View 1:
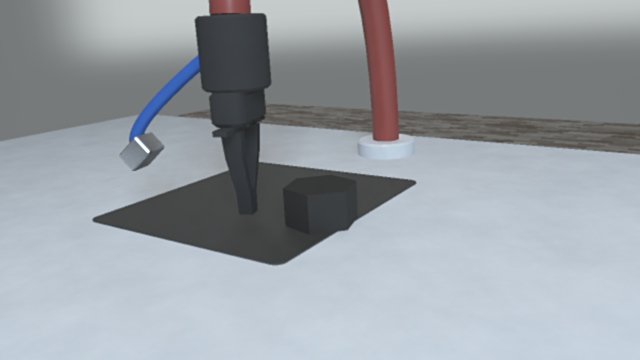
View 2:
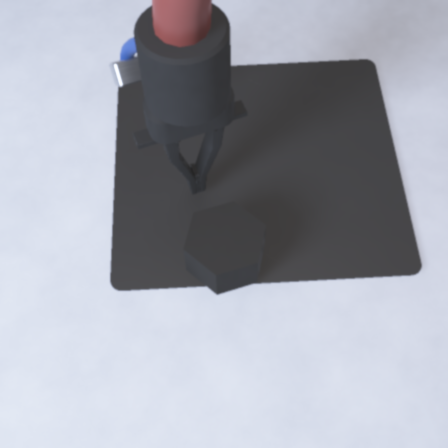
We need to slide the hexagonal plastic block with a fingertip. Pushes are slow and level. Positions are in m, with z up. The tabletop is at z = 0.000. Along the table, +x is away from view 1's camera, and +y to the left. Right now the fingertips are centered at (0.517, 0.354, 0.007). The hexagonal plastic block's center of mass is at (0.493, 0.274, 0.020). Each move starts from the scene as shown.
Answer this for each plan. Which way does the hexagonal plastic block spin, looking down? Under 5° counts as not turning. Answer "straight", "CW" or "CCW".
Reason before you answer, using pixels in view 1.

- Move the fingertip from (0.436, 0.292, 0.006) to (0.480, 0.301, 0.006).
Center of mass: (321, 203)
Path: (302, 236) to (295, 221)
Looking along the push, its line passes 0.029 m left of the center of mass.
Pushing on the left turns it clockwise.
Answer: CW

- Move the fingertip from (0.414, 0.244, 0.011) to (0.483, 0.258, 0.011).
Center of mass: (321, 203)
Path: (353, 238) to (336, 214)
Looking along the push, its line passes 0.014 m right of the center of mass.
Pushing on the right turns it counterclockwise.
Answer: CCW

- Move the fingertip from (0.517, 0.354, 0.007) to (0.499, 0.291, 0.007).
Center of mass: (321, 203)
Path: (248, 212) to (305, 214)
Looking along the push, its line passes 0.001 m left of the center of mass.
That leaves almost no lever to turn it.
Answer: straight

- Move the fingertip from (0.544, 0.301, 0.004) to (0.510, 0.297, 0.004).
Center of mass: (321, 203)
Path: (297, 204) to (300, 213)
Looking along the push, its line passes 0.020 m right of the center of mass.
Pushing on the right turns it counterclockwise.
Answer: CCW

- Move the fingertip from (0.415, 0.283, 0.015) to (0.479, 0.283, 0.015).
Center of mass: (321, 203)
Path: (311, 236) to (312, 213)
Looking along the push, its line passes 0.009 m left of the center of mass.
Pushing on the left turns it clockwise.
Answer: CW

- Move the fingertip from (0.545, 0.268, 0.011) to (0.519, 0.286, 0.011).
Center of mass: (321, 203)
Path: (326, 197) to (310, 205)
Looking along the push, its line passes 0.025 m right of the center of mass.
Pushing on the right turns it counterclockwise.
Answer: CCW
